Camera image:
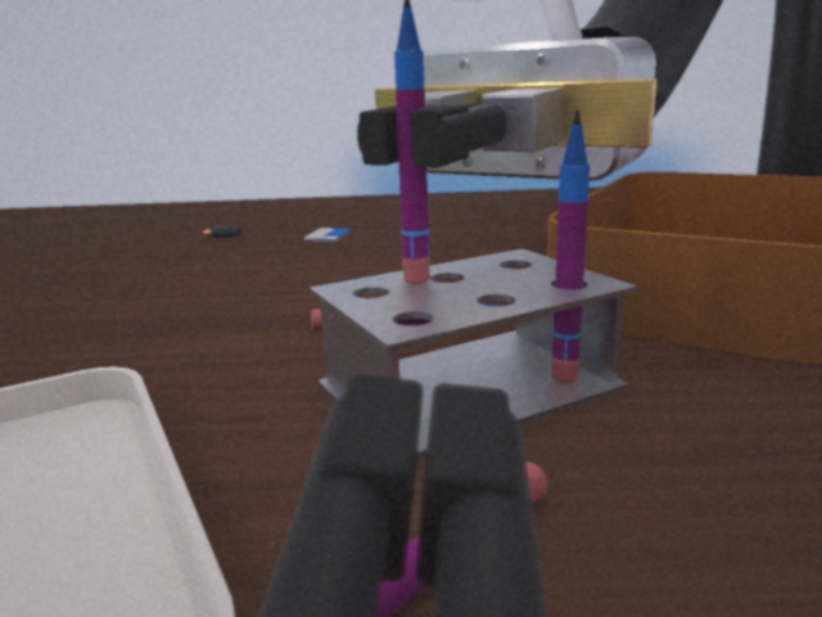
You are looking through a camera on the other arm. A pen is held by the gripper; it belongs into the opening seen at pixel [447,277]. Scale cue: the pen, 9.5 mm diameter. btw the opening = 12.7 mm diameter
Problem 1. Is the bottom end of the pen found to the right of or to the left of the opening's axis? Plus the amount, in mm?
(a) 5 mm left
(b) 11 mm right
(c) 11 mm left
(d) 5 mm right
c

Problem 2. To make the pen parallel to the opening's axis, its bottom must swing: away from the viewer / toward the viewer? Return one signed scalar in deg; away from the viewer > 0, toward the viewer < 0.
0

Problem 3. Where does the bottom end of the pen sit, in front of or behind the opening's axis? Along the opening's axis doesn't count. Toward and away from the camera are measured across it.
In front

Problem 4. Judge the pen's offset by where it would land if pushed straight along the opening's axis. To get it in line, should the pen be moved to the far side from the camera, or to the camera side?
To the far side from the camera, 3 mm.

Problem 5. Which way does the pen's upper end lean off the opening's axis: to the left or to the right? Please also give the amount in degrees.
0 degrees
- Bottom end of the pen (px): (416, 281)
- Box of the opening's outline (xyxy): [429, 272, 464, 283]
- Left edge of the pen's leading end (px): (406, 281)
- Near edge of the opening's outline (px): (447, 282)
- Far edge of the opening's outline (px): (446, 272)
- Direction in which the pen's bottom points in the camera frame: [0.04, 0.94, 0.33]

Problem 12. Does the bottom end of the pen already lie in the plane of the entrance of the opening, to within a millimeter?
Yes
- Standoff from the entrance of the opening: 0 mm
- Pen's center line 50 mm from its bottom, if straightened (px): (411, 135)
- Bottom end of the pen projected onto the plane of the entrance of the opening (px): (416, 281)
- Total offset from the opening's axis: 11 mm
